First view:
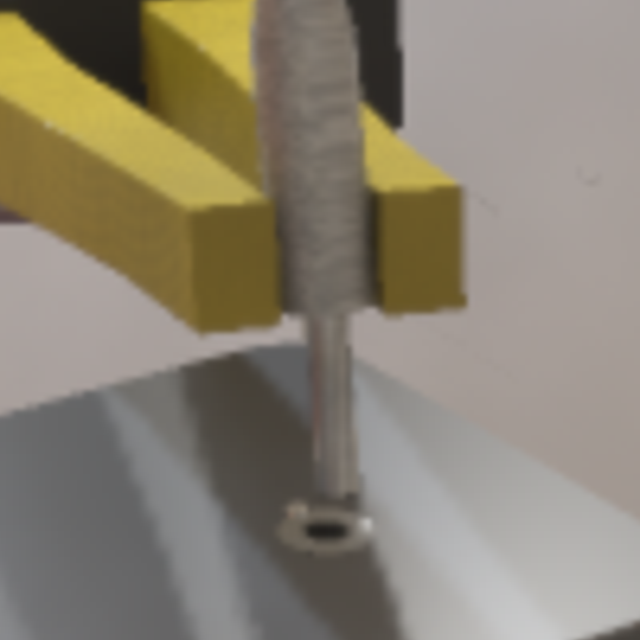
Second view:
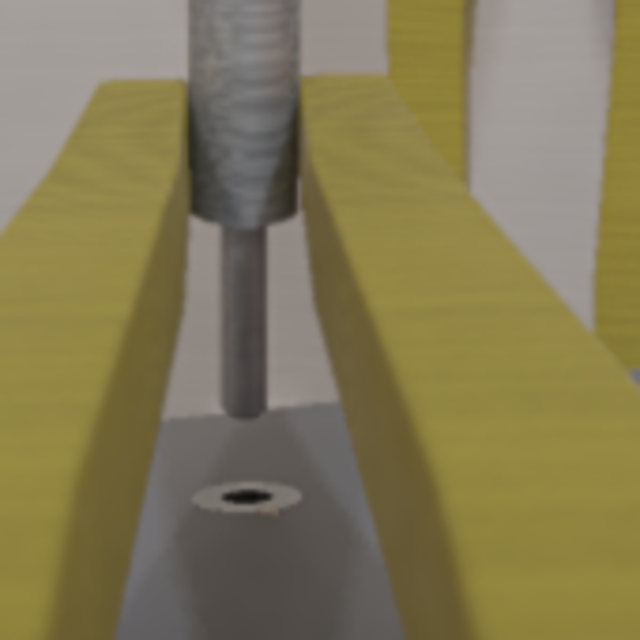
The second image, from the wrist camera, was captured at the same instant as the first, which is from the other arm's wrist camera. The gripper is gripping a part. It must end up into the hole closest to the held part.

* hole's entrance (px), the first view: [326, 531]
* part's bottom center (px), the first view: [339, 495]
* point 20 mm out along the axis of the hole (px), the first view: [326, 335]
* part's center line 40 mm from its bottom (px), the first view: [304, 63]
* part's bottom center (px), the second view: [244, 413]
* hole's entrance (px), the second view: [247, 497]
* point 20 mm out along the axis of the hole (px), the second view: [239, 253]
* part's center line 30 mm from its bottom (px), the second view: [244, 70]
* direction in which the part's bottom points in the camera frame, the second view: [0.00, 0.99, 0.12]
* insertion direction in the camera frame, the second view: [0.03, 1.00, -0.07]
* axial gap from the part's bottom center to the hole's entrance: 5.9 mm
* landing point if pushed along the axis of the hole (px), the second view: [246, 483]
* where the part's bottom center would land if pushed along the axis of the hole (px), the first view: [339, 552]
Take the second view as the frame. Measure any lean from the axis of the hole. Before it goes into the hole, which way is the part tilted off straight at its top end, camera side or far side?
Camera side
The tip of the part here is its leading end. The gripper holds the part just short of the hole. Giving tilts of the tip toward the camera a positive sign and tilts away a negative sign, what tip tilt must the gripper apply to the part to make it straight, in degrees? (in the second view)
+11°
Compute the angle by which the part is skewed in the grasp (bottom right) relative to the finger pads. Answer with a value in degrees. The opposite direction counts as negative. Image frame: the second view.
-2
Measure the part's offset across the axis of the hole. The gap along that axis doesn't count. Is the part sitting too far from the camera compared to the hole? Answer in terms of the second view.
Yes
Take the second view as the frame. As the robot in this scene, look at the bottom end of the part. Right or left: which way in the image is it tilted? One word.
left
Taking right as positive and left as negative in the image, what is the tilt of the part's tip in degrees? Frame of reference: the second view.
-2°
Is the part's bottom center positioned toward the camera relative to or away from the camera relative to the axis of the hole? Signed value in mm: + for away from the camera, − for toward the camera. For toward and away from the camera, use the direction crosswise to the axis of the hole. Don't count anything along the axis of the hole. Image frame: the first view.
-4.3
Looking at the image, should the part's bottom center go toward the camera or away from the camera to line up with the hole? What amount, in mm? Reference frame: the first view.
away, 4.3 mm
